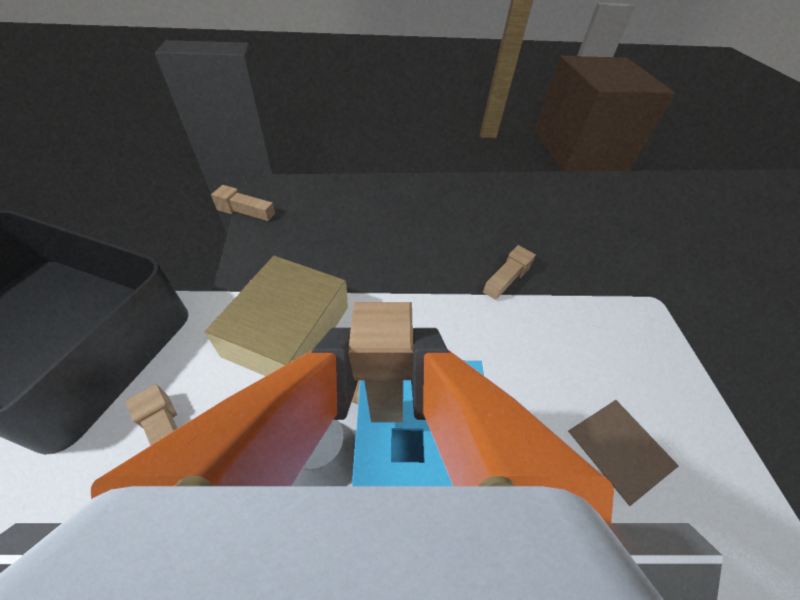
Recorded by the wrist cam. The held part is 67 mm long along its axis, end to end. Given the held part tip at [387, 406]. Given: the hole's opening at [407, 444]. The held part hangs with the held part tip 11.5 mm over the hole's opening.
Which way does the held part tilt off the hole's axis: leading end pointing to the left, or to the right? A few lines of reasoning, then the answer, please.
Leading end at [387, 406]
50 mm back along its center line: [383, 351]
If it were straight, that would be at [391, 352]
The difference has a component of 8.0 px to the left
At about 2.7 px/mm, that's 8.0 / 2.7 = 3.0 mm
Its tail end leans asin(3.0 / 50) = 3° that way, so its leading end points to the right
Answer: Right

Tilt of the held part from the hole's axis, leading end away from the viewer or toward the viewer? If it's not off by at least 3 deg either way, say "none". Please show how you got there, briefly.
Leading end at [387, 406]
50 mm back along its center line: [383, 351]
If it were straight, that would be at [391, 352]
The difference has a component of 0.1 px toward the viewer
At about 2.35 px/mm, that's 0.1 / 2.35 = 0.0 mm
Its tail end leans asin(0.0 / 50) = 0° that way
Answer: none

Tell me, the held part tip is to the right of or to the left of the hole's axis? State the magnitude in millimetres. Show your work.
Leading end at [387, 406], hole at [407, 444]
Gap along the axis ≈ 11.5 mm
Pushed straight in, it lands at [386, 416]
Its miss has a component of 25.2 px to the left
Scale that way ≈ 2.05 px/mm
Offset = 25.2 / 2.05 = 12.3 mm
Answer: 12.3 mm left

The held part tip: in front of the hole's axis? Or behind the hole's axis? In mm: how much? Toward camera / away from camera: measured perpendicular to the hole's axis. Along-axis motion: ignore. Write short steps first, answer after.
Leading end at [387, 406], hole at [407, 444]
Gap along the axis ≈ 11.5 mm
Pushed straight in, it lands at [386, 416]
Its miss has a component of 24.9 px away from the viewer
Scale that way ≈ 2.04 px/mm
Offset = 24.9 / 2.04 = 12.2 mm
Answer: 12.2 mm behind

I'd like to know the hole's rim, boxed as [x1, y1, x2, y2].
[390, 428, 425, 462]

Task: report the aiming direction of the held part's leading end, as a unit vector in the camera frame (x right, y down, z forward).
[0.00, 0.64, 0.77]

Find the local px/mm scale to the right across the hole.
2.1

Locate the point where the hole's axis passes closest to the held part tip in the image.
[409, 436]
